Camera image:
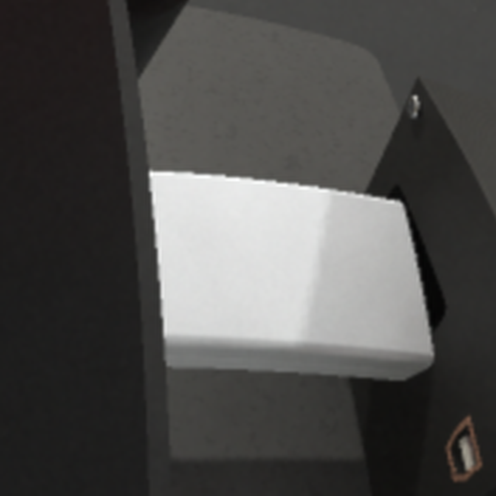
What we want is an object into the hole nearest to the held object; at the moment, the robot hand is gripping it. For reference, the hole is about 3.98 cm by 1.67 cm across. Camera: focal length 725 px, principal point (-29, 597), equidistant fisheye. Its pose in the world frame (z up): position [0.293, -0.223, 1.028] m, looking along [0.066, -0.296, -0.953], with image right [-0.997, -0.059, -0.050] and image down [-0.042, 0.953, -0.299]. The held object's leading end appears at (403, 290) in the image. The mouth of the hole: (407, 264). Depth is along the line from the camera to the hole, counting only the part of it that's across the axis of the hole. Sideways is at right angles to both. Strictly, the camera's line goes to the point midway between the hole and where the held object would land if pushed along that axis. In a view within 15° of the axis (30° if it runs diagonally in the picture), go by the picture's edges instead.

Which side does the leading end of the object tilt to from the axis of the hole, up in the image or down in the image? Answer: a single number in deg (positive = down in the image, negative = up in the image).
-2
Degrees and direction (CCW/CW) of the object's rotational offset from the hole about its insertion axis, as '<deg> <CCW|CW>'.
17 CW
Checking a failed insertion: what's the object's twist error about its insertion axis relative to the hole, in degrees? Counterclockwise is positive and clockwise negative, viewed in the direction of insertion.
-17°
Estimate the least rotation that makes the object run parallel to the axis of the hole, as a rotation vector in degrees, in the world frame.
[0, 1, -4]
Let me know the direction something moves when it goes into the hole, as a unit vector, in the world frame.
[-1.00, 0.00, 0.00]
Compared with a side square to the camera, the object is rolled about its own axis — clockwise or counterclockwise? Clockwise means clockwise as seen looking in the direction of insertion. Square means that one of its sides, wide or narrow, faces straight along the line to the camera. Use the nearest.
Counterclockwise
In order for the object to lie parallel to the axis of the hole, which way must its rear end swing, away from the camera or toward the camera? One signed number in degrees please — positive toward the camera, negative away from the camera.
-4
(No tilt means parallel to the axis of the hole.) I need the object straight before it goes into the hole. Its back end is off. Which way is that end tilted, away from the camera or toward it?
Toward the camera.
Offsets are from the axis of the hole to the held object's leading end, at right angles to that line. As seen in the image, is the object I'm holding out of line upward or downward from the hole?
downward
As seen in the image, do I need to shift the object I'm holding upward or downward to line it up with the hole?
upward
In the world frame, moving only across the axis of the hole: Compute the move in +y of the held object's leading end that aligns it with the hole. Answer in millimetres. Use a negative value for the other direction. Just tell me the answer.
-5.7
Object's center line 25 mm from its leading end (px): (302, 277)
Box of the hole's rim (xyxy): [372, 179, 449, 358]
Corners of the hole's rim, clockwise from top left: (396, 179), (449, 311), (414, 358), (372, 228)
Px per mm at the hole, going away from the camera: 2.1
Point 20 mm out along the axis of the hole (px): (327, 249)
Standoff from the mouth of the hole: 1.6 mm
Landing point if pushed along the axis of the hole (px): (409, 291)
